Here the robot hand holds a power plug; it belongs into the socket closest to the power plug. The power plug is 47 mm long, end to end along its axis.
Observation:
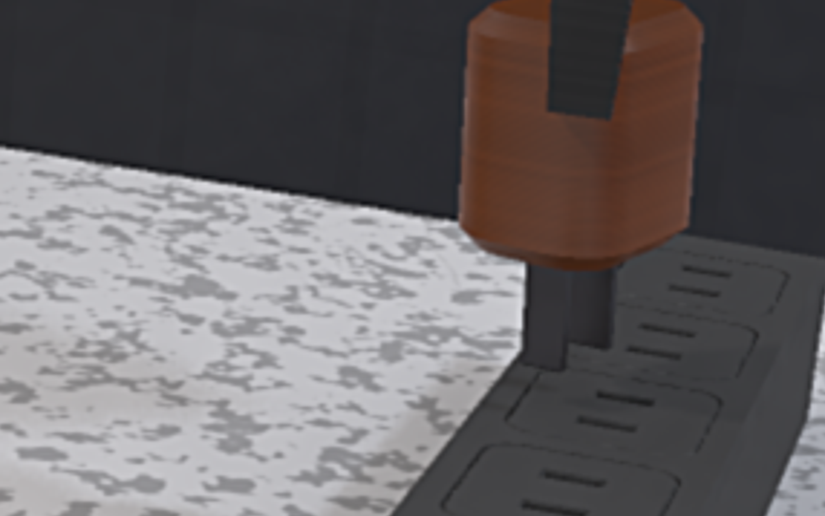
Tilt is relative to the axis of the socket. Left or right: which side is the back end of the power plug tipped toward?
Left
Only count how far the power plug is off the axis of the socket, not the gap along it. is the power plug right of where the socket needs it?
no
